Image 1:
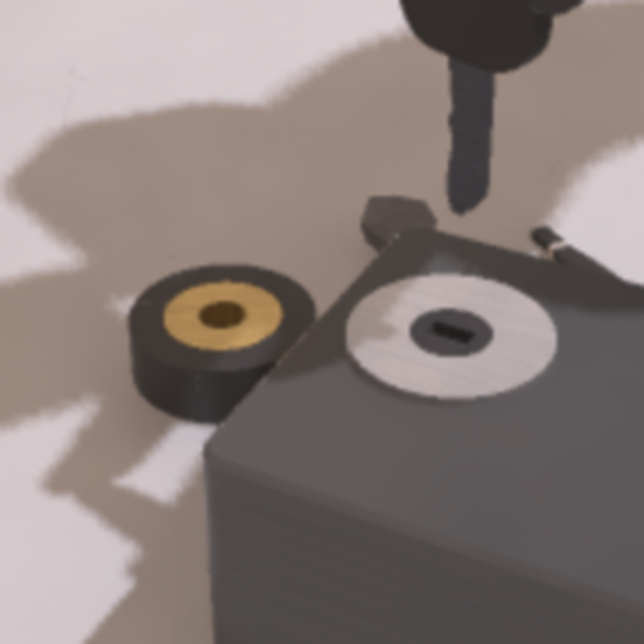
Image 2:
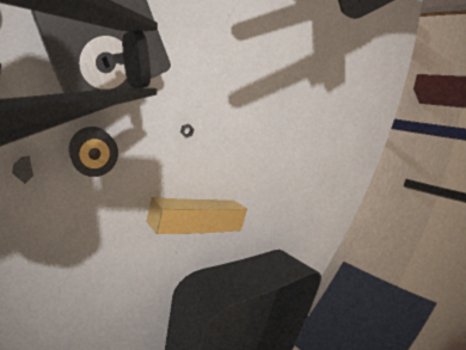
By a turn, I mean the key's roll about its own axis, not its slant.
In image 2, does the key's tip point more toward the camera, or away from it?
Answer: Away
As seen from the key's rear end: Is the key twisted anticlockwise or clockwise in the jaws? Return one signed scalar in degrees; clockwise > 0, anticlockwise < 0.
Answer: -8
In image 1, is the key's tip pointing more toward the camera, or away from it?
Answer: Away
